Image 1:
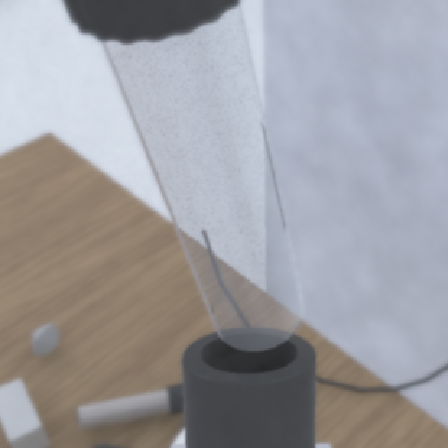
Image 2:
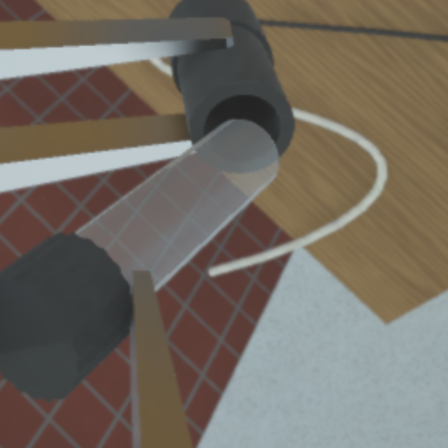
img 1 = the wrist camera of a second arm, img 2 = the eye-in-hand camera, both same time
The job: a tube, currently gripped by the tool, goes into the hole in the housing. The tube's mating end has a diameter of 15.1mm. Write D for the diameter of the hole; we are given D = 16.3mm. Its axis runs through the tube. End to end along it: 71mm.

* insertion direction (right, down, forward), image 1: [0.00, 0.96, 0.27]
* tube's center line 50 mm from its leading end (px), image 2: [109, 267]
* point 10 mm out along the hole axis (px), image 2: [249, 152]
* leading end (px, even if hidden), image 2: [246, 152]
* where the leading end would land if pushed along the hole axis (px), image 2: [241, 136]
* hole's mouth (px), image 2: [242, 128]
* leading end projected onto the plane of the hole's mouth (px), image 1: [260, 352]
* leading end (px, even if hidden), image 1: [259, 314]
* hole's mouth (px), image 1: [249, 352]

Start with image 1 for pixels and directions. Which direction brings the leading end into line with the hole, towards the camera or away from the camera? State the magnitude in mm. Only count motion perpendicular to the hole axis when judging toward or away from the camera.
away, 0.3 mm
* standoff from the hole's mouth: 6.7 mm
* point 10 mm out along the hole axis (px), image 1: [248, 295]
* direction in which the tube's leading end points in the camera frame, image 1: [0.14, 0.65, 0.75]

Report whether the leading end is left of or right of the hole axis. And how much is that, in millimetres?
right, 1.8 mm

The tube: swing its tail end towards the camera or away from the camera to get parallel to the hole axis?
away

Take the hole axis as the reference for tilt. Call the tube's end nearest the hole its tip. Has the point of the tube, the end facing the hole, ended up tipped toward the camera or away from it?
Away from it

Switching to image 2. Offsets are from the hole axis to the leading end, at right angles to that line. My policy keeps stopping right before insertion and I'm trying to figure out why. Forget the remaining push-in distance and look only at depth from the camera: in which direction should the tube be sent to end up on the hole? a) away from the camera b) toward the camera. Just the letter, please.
b

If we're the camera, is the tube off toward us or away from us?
away from us
